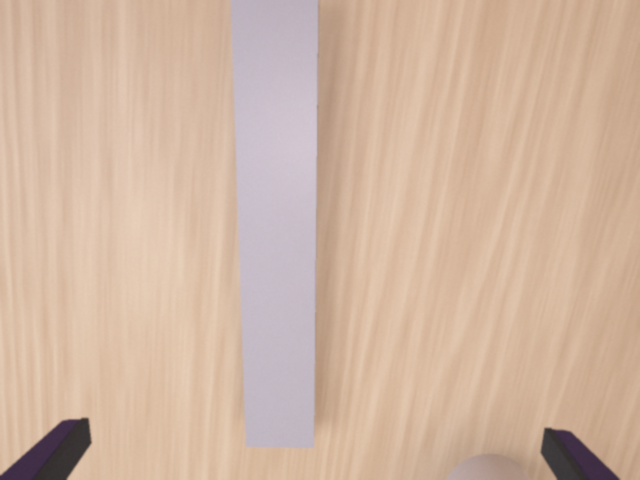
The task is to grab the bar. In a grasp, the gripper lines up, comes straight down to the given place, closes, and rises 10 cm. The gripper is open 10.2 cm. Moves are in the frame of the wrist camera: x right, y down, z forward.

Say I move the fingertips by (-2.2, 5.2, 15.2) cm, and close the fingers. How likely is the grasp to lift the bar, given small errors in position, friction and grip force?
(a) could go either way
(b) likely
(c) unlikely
b
